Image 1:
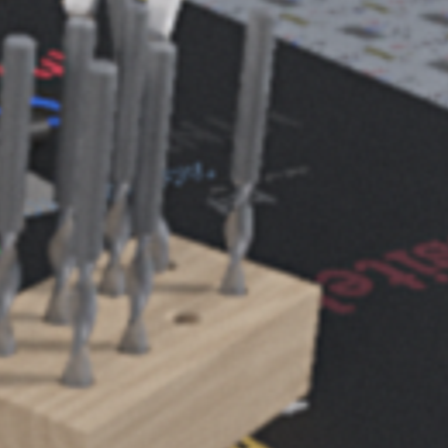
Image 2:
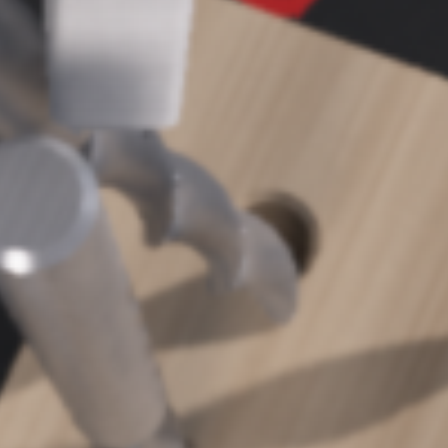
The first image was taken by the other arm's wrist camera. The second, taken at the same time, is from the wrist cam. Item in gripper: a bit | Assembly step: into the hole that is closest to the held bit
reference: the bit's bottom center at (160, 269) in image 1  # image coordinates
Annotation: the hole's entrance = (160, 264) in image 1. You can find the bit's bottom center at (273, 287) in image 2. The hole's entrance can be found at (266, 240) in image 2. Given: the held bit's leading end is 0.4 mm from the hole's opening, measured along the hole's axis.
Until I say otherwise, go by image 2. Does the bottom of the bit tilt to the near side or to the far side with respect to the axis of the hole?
far side
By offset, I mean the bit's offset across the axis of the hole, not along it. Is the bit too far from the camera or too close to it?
Too close to the camera, by 3.1 mm.
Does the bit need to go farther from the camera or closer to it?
Farther from the camera, by 3.1 mm.
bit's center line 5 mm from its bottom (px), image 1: (156, 245)
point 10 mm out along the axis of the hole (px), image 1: (165, 215)
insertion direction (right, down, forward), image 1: [-0.11, 0.93, 0.34]
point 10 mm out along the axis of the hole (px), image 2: (260, 187)
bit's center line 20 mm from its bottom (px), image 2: (179, 211)
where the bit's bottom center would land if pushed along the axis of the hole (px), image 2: (273, 289)
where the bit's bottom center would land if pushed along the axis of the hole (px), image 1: (159, 271)
